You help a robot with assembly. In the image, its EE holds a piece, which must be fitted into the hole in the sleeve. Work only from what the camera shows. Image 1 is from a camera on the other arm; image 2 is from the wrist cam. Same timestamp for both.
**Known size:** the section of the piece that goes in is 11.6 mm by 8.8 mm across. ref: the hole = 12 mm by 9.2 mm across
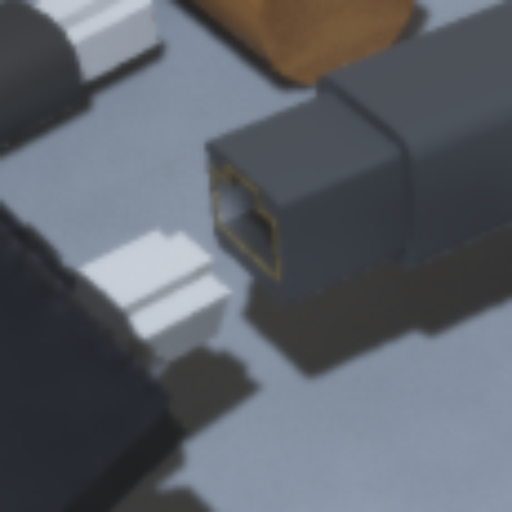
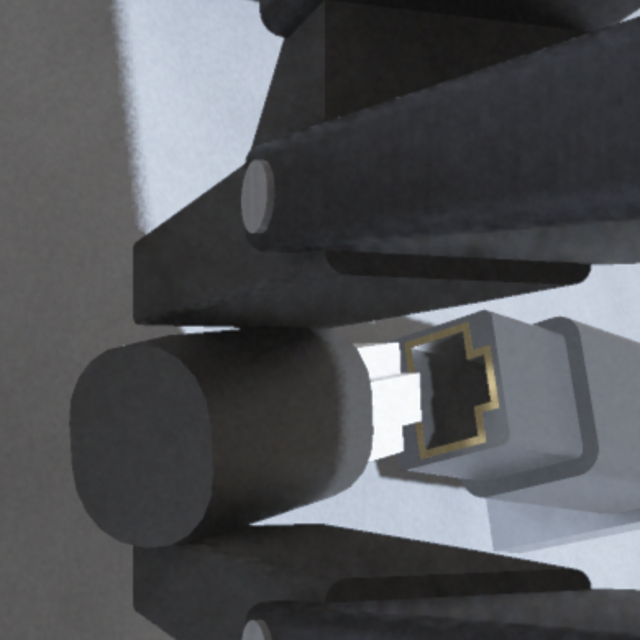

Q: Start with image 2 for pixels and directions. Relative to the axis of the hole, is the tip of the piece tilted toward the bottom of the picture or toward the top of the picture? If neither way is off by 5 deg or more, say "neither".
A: up
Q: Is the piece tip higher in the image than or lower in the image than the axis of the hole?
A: lower
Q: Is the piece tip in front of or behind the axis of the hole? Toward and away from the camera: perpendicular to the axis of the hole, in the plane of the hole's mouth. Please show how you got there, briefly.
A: Image 2: tip at [373, 396], hole at [444, 391]
Image 1: tip at [189, 281], hole at [245, 223]
Let g be the gap along the axis, d the offset away from image 2's camera, and s the offset downward in image 2
s ≈ 2.3 mm
In image 2 it looks 7.2 mm out along the axis: 0.57 g + 0.82 d - 0.01 s = 7.2
In image 1 it looks 8.3 mm out along the axis: 0.92 g + 0.35 d - 0.17 s = 8.3
Solving: g = 8.3 mm, d = 3.0 mm
=> behind
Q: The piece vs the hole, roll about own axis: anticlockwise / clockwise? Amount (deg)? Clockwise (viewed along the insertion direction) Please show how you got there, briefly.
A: Across its tip, its midline runs from [371, 343] to [376, 450]
Matched to the hole, that would run from [360, 345] to [387, 448]
So it's rolled about 14° clockwise
=> 14 deg clockwise
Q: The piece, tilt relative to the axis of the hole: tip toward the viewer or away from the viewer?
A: away
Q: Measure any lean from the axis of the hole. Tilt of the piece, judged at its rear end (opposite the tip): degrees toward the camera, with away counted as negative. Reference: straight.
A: 14°
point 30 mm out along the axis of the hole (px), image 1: [5, 327]
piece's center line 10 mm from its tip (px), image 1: [124, 316]
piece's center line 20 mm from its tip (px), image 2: [283, 416]
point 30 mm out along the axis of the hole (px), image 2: [265, 350]
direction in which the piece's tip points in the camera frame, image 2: [0.51, -0.11, 0.85]
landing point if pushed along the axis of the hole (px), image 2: [417, 406]
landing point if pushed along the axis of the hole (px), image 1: [252, 254]
